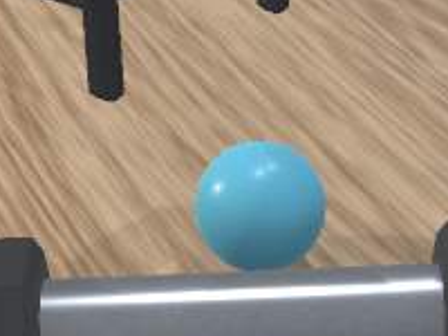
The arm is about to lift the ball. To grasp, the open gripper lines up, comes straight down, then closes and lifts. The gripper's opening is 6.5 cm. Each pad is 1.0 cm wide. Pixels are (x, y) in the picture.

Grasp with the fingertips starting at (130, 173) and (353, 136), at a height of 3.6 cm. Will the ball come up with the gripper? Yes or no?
No
